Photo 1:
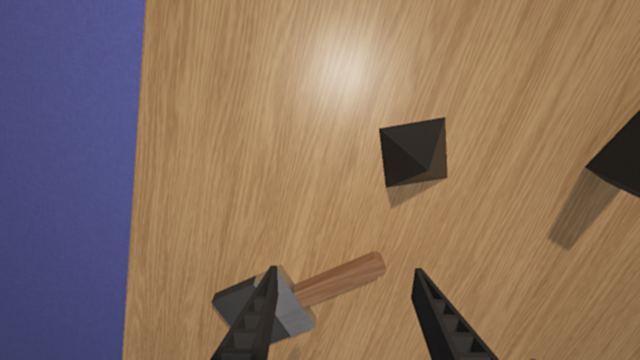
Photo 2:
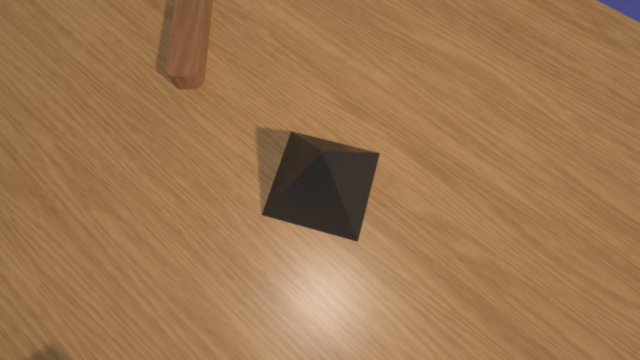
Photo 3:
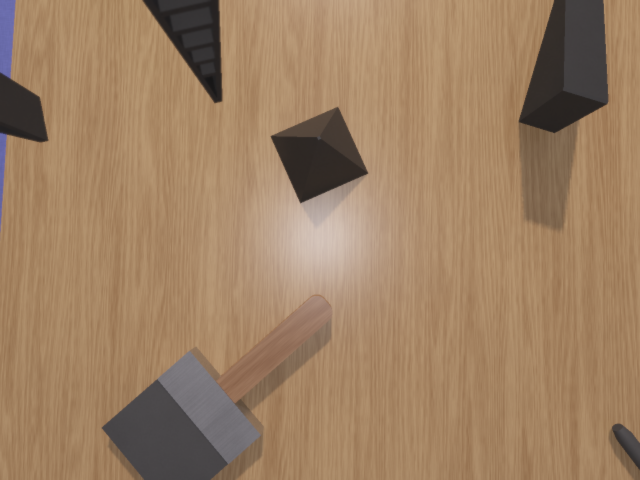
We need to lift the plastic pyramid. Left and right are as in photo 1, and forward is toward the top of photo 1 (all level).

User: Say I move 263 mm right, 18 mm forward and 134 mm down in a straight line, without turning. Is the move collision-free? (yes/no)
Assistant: no
